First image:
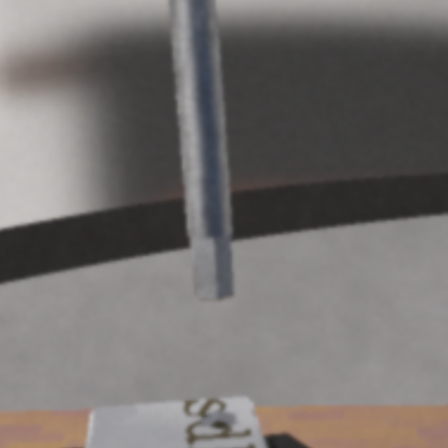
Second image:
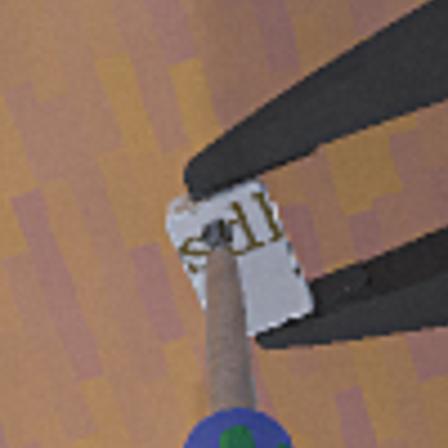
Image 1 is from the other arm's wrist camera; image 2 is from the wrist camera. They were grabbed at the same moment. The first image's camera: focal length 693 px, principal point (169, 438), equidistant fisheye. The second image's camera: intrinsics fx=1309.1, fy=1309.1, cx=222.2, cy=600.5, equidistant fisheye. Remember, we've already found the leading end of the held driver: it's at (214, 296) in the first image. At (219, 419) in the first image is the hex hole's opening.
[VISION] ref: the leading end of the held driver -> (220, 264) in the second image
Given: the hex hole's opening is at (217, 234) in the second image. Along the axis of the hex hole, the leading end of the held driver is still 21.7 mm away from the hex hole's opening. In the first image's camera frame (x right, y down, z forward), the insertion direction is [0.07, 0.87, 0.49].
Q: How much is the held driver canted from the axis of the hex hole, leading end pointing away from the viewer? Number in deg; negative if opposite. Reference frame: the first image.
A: 0

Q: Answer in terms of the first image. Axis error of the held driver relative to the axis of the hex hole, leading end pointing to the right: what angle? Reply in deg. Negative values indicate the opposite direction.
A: 1

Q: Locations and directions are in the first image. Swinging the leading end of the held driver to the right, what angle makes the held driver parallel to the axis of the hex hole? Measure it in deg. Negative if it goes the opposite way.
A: -1

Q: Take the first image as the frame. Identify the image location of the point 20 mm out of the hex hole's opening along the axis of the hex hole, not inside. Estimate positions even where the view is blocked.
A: (214, 306)

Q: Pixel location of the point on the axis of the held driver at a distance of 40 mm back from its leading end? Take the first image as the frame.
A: (194, 33)

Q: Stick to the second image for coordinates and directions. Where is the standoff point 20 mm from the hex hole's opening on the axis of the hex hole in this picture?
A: (220, 262)

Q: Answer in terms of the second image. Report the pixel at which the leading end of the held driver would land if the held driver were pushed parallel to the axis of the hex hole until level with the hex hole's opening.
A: (218, 234)

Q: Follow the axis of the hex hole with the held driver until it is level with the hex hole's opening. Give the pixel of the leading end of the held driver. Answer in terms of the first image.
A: (219, 419)

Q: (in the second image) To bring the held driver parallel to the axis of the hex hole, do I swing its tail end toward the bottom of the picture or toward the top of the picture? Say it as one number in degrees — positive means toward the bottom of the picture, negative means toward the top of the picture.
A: -1

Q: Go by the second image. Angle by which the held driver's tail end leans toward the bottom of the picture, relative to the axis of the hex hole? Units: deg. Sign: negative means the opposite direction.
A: 1
